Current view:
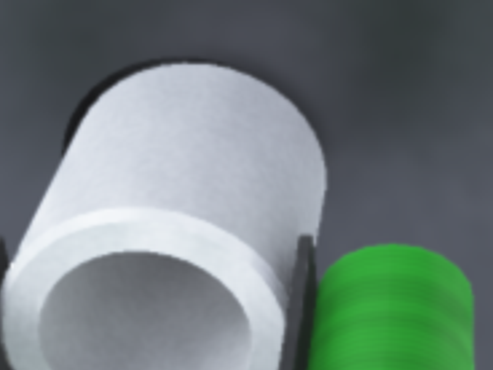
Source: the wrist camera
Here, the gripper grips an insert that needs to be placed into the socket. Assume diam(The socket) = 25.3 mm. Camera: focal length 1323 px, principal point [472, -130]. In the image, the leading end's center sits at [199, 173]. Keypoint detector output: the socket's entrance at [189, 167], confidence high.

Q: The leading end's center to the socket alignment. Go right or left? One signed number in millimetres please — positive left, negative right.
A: +1.2

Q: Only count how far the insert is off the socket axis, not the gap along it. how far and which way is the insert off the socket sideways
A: 1.2 mm right

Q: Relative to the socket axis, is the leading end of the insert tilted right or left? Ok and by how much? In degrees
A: 0 degrees

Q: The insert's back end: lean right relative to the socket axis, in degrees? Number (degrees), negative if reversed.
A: 0

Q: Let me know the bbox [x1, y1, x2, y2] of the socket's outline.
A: [62, 57, 315, 270]

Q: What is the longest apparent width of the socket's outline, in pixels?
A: 255 px

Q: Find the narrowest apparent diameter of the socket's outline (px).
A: 210 px

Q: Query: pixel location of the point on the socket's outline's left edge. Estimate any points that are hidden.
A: [65, 131]

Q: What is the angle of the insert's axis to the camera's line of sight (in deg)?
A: 36 degrees

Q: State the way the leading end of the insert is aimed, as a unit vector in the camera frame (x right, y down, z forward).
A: [0.00, -0.37, 0.93]

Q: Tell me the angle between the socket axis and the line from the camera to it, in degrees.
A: 36 degrees

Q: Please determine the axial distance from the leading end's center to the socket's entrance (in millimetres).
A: 1.0 mm

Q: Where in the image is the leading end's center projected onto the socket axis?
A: [187, 173]

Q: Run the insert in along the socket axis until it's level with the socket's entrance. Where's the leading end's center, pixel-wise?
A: [201, 167]
